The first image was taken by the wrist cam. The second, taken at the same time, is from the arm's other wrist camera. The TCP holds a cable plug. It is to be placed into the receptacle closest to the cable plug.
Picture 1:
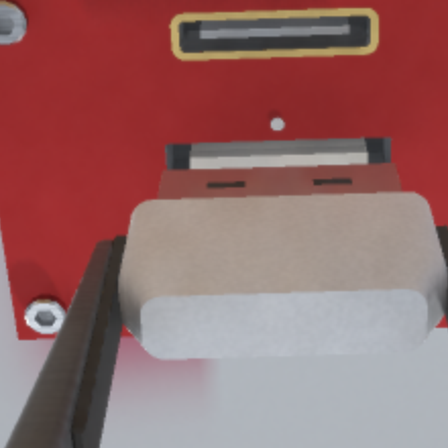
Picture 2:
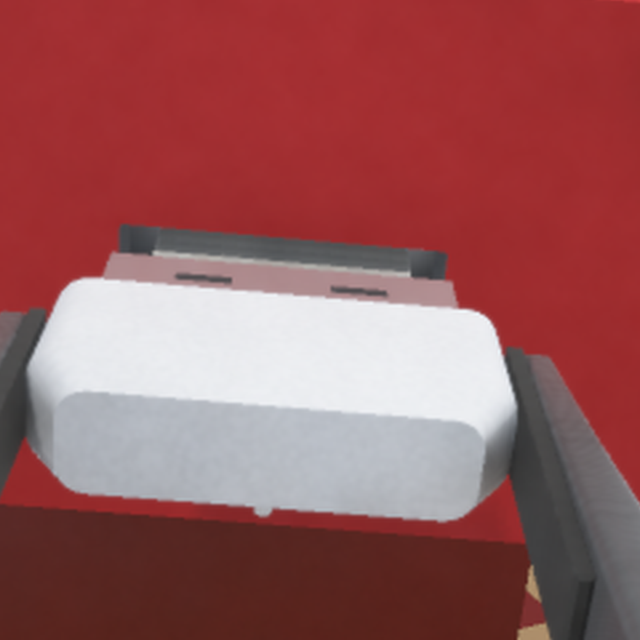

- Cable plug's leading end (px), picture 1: (279, 189)
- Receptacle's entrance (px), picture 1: (278, 164)
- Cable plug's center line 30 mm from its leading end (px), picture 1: (283, 305)
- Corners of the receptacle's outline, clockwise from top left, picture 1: (164, 144), (391, 136), (390, 184), (168, 191)
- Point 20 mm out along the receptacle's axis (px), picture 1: (280, 230)
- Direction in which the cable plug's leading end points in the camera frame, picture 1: [0.00, -0.45, 0.89]
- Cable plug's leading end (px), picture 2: (280, 302)
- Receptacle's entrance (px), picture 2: (281, 274)
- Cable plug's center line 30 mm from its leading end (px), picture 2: (270, 435)
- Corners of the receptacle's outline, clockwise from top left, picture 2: (119, 223), (448, 252), (438, 324), (117, 297)
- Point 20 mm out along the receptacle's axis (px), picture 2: (276, 348)
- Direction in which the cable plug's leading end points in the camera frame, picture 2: [-0.02, -0.43, 0.90]
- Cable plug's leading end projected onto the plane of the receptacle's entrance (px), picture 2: (281, 274)
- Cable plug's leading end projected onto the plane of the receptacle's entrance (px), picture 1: (278, 164)
